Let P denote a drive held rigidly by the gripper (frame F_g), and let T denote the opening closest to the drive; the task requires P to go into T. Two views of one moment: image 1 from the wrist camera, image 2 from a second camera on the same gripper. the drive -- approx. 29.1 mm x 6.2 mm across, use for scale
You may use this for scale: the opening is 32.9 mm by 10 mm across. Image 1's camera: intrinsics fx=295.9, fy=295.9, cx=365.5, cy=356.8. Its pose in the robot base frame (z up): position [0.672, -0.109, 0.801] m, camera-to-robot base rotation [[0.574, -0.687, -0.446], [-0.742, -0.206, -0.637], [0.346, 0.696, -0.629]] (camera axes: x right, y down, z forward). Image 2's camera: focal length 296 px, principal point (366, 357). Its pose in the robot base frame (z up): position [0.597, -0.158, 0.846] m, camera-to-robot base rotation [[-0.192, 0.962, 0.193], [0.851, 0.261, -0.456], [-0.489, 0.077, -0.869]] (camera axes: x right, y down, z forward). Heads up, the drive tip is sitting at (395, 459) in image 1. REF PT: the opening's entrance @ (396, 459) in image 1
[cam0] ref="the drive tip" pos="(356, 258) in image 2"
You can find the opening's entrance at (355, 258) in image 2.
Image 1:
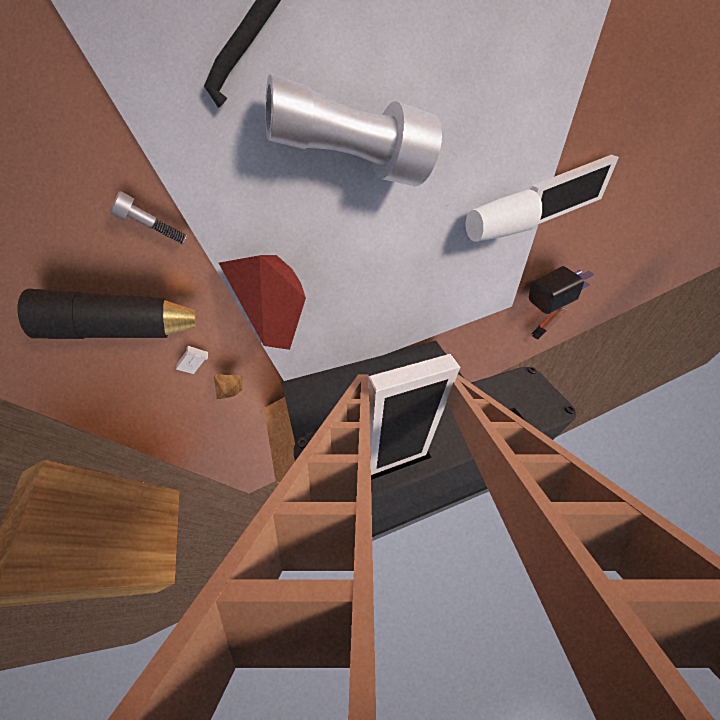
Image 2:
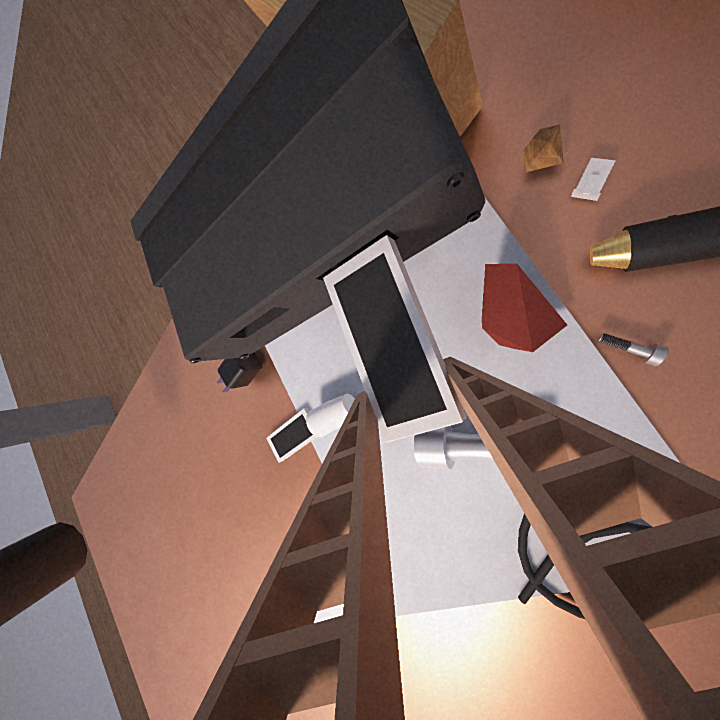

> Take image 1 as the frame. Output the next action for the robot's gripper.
It's lined up and straight, so slide it straight in.
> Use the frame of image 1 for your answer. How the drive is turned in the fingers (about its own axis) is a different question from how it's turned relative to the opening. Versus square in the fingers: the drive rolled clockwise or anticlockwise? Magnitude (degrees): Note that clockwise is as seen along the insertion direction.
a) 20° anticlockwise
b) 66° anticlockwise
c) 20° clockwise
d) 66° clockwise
a
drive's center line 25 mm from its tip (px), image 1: (401, 433)
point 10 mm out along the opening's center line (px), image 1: (398, 450)
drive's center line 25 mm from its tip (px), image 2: (381, 321)
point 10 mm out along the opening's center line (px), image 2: (365, 283)
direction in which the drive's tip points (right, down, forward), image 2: [-0.35, -0.93, 0.12]
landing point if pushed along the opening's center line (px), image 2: (356, 258)
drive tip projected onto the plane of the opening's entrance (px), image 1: (395, 459)
